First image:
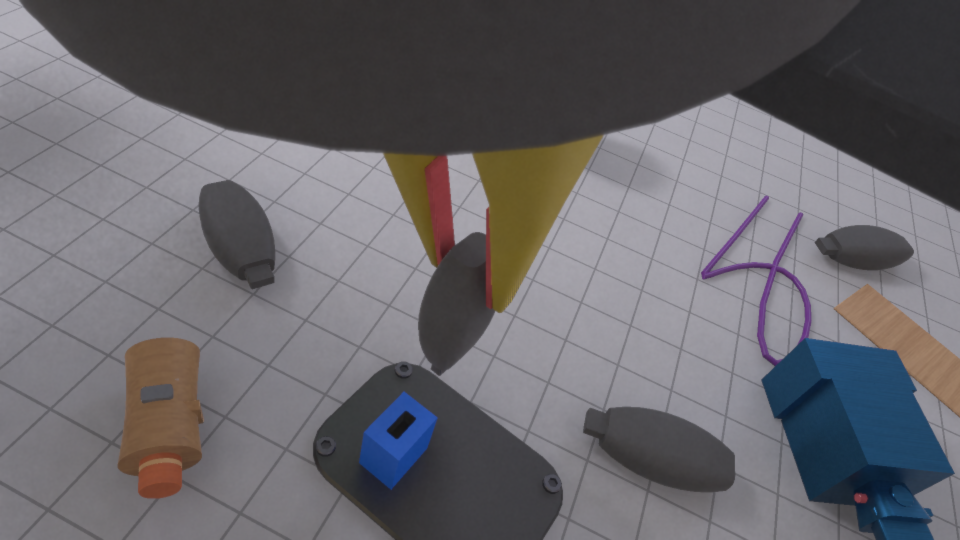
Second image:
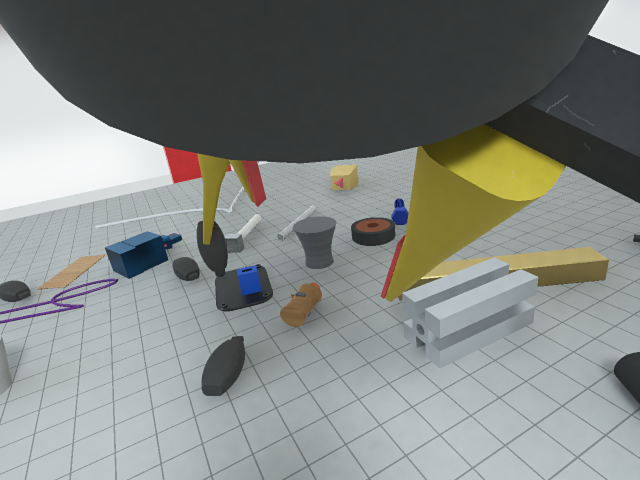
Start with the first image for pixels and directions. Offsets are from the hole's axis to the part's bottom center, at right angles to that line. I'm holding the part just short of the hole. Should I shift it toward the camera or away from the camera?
I should shift it toward the camera.

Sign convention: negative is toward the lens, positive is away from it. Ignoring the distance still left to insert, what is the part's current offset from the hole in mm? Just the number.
18

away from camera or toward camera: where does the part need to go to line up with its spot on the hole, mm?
toward camera, 18 mm

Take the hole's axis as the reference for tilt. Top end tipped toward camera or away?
away

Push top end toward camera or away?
toward

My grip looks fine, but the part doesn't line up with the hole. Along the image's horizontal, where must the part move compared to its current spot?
To the left of it.

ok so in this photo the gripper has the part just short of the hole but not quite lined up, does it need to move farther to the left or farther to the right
farther to the left
